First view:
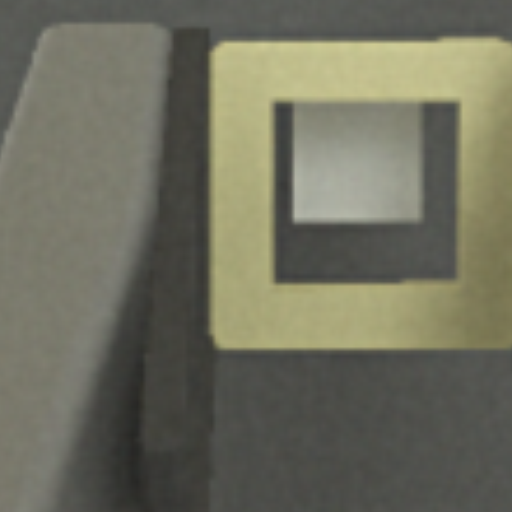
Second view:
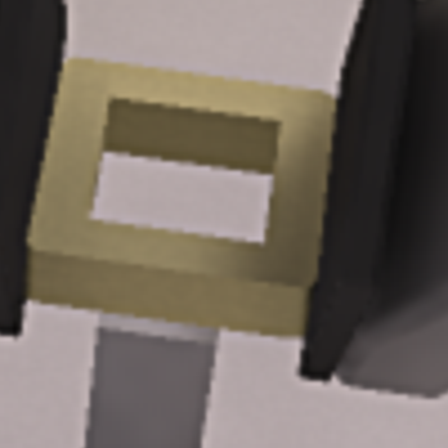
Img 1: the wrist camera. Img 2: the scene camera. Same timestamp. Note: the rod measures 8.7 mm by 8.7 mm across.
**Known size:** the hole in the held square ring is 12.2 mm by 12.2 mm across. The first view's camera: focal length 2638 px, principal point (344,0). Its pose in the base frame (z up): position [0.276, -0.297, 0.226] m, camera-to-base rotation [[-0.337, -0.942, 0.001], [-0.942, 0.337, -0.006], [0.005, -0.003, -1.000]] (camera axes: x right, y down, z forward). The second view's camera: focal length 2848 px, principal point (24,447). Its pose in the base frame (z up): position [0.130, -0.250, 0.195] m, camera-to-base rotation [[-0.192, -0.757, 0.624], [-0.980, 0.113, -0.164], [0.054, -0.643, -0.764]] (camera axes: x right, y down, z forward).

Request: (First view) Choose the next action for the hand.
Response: Move the held square ring 2 mm toward the top of the picture. Then guide it straight on.
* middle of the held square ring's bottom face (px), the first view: (364,189)
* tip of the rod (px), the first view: (357,157)
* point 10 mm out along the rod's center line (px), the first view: (358,166)
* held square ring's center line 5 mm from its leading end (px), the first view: (365,195)
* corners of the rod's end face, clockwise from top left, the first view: (293,94), (420,94), (421,221), (294,221)
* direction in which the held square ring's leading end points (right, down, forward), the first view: [0.00, 0.00, 1.00]
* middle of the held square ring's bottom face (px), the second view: (178,223)
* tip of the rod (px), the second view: (164,292)
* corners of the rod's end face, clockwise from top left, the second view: (112,241), (229,258), (217,344), (97,327)
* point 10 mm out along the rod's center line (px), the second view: (177,194)
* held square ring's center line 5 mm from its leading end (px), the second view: (185,172)
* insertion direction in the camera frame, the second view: [-0.05, 0.64, 0.76]
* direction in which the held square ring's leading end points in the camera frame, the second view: [-0.05, 0.64, 0.76]
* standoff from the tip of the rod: 9 mm
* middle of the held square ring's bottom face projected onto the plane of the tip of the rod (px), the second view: (167,308)
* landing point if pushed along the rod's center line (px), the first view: (363,181)
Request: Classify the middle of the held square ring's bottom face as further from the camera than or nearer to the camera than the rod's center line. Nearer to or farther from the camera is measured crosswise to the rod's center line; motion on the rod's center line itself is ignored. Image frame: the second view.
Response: nearer
